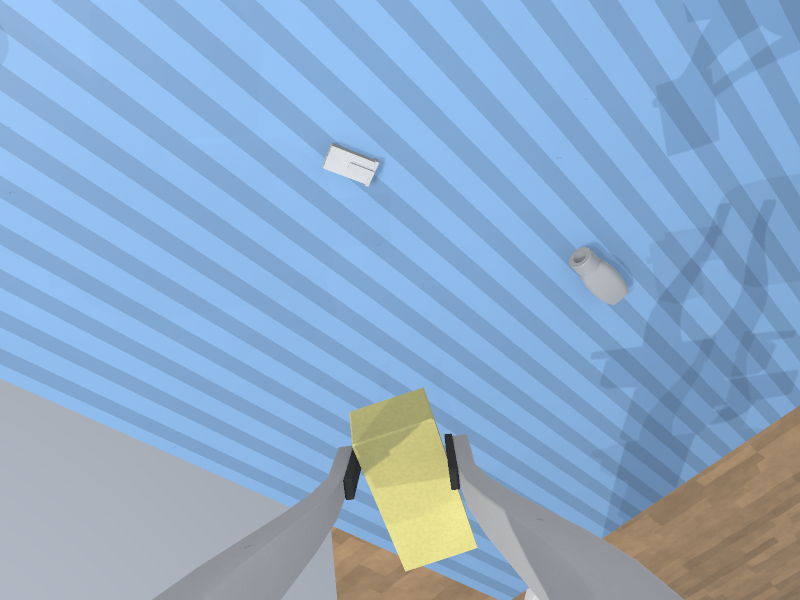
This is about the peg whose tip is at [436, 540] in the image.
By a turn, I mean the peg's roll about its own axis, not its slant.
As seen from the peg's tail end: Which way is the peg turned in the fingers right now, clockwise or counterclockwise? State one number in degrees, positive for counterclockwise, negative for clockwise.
7
